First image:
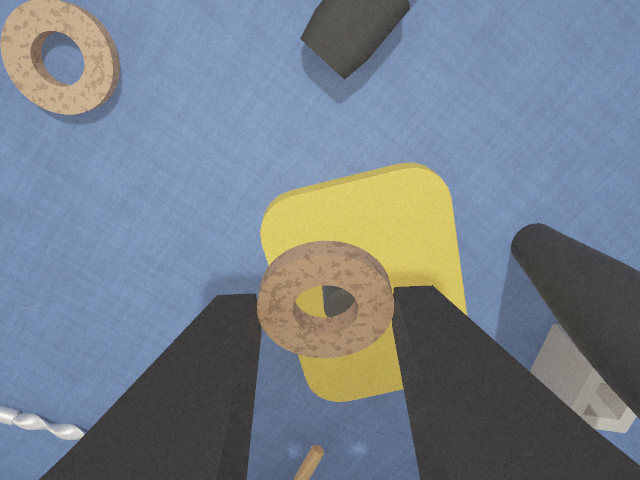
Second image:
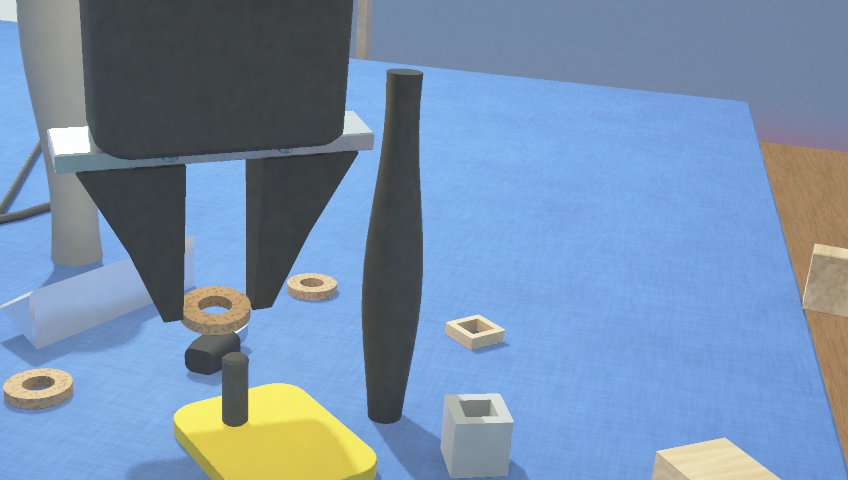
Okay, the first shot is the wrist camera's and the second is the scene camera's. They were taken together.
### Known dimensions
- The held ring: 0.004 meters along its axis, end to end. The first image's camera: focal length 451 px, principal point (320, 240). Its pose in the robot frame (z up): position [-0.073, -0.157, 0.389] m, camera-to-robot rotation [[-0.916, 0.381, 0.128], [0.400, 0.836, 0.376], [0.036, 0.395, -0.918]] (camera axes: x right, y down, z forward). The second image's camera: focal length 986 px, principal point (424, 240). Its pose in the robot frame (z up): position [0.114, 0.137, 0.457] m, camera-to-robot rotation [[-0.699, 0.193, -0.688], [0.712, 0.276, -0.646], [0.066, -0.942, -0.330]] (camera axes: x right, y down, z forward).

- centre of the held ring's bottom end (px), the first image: (325, 294)
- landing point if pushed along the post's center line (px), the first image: (322, 266)
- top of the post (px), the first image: (344, 309)
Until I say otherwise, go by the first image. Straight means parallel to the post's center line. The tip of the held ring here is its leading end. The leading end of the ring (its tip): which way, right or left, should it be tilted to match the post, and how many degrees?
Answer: Left, 2.4°
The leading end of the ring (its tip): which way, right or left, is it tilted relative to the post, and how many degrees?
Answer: Right, 2.4°
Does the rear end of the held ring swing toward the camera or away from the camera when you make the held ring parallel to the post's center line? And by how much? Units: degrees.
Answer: toward, 9.8 degrees
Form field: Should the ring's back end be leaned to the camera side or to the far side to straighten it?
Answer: The back end should be leaned 9.8° to the camera side.
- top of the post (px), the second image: (235, 356)
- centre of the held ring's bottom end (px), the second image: (215, 315)
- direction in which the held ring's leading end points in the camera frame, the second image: [-0.11, 0.87, 0.48]
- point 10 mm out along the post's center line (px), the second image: (235, 329)
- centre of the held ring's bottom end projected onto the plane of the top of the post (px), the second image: (215, 345)
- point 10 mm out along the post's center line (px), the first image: (349, 337)
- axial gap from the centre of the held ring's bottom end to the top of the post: 11 mm
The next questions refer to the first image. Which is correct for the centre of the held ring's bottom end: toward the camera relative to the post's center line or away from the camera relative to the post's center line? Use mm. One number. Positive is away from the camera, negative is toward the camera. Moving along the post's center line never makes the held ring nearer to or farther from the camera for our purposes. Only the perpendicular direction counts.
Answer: -11
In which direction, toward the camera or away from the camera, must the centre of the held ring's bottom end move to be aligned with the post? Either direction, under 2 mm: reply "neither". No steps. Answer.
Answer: away
